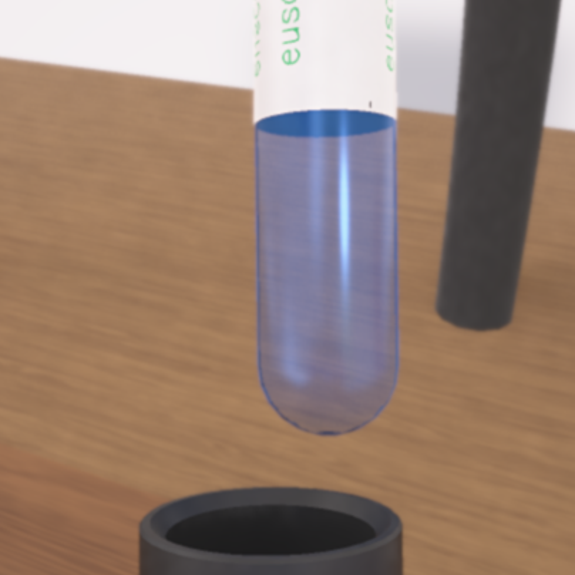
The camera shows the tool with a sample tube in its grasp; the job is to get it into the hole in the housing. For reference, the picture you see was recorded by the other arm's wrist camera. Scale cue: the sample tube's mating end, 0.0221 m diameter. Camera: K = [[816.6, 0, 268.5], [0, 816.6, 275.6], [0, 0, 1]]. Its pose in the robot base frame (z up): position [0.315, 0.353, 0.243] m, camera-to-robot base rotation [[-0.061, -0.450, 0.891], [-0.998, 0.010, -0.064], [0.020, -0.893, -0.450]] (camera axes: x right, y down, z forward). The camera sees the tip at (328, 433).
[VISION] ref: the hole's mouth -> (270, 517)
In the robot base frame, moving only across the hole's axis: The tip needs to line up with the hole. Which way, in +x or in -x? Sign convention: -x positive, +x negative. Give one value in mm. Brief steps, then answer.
Move right ≈ -8.1 mm, along [-0.09, -0.99, 0.05]
Move away from the camera ≈ -28.9 mm, along [0.88, -0.10, -0.46]
x: -8.1 × -0.09 + -28.9 × 0.88 = -24.7 mm
So: 24.7

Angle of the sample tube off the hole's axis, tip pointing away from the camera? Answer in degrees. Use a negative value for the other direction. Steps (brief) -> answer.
If it were straight, the sample tube would be seen about 80° from end-on
It's seen about 80° from end-on
Its back end leans 80 - 80 = 0°
So: 0

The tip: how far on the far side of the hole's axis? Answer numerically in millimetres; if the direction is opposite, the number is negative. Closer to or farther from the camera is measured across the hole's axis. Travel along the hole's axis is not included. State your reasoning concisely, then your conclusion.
Tip at (328, 433), hole at (270, 517)
Gap along the axis ≈ 4.9 mm
Pushed straight in, it lands at (329, 465)
Its miss has a component of 50.7 px away from the camera
Scale that way ≈ 1.75 px/mm
Offset = 50.7 / 1.75 = 29.0 mm
So: 29.0

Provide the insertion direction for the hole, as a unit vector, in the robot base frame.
[-0.47, 0.00, -0.89]

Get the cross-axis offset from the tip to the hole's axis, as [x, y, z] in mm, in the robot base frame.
[-24.7, 11.0, 13.0]

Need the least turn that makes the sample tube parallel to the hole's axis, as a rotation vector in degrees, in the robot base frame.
[0, 0, 0]
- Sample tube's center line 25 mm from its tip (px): (326, 274)
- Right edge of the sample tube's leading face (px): (342, 433)
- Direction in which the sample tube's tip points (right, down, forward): [0.01, 1.00, -0.02]
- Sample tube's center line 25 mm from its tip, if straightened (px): (326, 274)
